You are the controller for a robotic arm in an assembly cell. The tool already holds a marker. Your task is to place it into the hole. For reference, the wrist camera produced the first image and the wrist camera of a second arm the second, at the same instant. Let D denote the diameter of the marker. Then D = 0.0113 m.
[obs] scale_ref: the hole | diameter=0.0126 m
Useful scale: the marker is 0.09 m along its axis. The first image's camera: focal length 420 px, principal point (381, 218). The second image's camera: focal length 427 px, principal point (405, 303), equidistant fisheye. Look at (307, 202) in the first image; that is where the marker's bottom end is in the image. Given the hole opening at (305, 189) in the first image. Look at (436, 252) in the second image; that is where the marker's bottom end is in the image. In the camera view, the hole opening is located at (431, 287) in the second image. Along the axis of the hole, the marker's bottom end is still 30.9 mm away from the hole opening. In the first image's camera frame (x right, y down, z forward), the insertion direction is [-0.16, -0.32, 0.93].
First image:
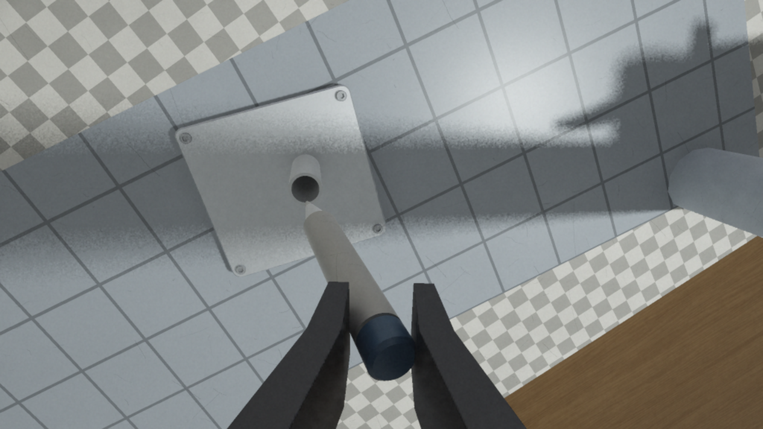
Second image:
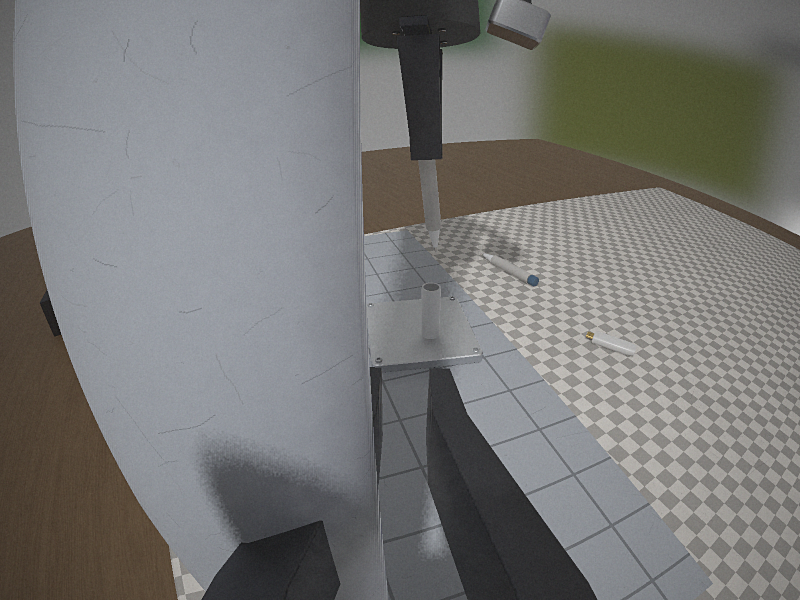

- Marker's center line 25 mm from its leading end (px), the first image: (321, 229)
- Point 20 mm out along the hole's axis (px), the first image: (305, 201)
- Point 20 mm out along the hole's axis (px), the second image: (431, 264)
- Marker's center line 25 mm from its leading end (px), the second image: (433, 224)
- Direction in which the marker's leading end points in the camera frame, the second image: [0.12, 0.74, 0.66]
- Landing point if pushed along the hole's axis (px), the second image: (435, 287)
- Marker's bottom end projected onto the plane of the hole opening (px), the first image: (307, 182)

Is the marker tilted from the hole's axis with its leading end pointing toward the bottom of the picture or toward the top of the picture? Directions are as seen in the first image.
Up

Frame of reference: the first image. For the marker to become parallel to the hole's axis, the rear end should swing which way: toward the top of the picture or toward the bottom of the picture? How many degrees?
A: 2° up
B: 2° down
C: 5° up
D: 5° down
C

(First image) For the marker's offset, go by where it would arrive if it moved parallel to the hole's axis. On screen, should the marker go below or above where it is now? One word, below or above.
below

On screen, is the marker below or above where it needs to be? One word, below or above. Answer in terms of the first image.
above

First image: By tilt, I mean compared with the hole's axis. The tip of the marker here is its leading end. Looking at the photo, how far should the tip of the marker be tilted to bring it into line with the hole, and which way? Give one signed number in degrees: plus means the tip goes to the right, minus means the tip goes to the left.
11°

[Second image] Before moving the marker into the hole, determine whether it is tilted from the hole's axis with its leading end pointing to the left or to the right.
Right

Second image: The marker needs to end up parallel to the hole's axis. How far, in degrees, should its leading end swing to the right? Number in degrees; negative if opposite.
-6

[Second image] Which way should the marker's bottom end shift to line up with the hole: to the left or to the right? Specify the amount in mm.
3.0 mm left

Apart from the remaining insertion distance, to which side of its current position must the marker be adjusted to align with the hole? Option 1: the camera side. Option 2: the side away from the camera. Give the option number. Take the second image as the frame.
2

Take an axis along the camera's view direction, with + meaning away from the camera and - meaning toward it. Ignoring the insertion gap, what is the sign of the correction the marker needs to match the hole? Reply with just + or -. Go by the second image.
+
